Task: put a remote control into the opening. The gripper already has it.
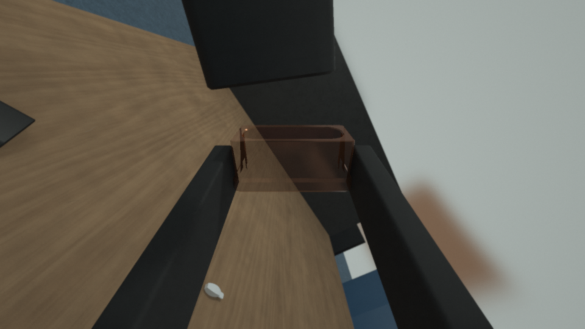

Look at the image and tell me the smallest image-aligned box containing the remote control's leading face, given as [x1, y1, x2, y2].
[211, 72, 332, 89]

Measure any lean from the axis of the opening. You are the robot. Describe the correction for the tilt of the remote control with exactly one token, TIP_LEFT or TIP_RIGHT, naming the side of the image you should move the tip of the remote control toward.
TIP_LEFT

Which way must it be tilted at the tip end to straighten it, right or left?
left

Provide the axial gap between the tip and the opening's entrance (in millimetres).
23.4

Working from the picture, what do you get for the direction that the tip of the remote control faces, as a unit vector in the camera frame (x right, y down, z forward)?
[0.13, 0.89, 0.44]

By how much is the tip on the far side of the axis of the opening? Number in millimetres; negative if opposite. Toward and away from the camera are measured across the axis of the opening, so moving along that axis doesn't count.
-14.0

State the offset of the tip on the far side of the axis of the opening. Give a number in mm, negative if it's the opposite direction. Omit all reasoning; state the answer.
-14.0

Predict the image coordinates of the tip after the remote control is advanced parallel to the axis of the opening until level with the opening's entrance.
(273, 143)

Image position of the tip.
(271, 80)

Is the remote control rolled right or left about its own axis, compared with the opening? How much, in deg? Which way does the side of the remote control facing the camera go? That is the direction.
3° left

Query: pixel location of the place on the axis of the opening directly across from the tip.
(292, 77)

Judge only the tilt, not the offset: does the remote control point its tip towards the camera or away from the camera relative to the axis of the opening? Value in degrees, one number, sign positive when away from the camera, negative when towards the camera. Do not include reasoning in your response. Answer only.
-1

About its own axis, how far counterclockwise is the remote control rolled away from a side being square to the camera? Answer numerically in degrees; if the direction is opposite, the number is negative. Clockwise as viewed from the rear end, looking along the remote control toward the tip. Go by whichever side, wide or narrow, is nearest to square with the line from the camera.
-9
